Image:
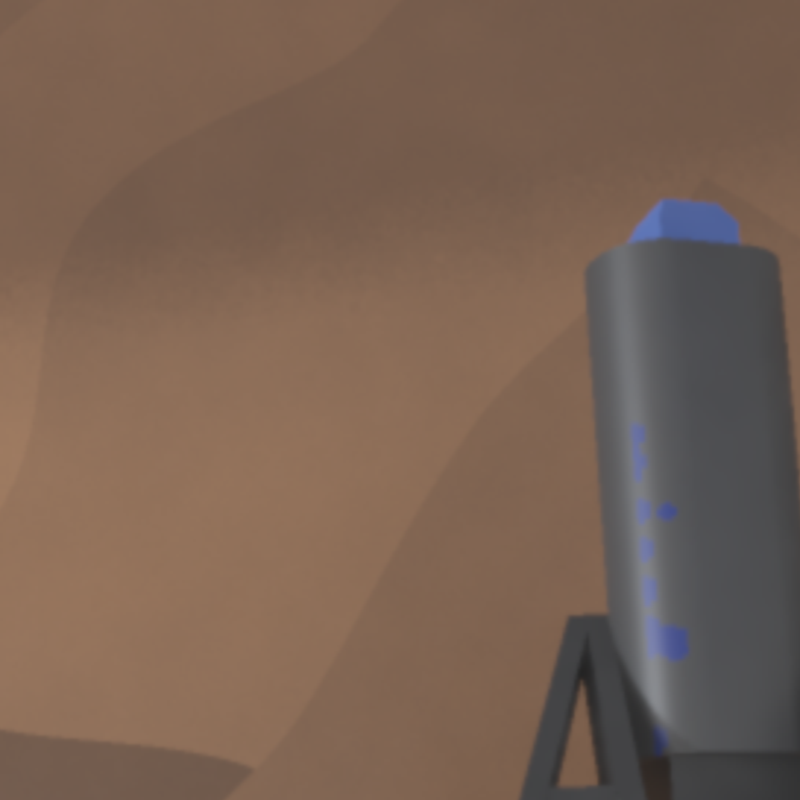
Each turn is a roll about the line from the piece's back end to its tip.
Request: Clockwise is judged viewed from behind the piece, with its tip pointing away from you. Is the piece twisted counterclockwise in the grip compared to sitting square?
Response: no
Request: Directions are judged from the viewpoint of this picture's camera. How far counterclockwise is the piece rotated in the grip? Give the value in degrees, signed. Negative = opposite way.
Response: -17
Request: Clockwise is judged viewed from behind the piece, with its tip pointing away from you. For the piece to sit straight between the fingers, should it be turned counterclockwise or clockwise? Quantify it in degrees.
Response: counterclockwise, 17 degrees
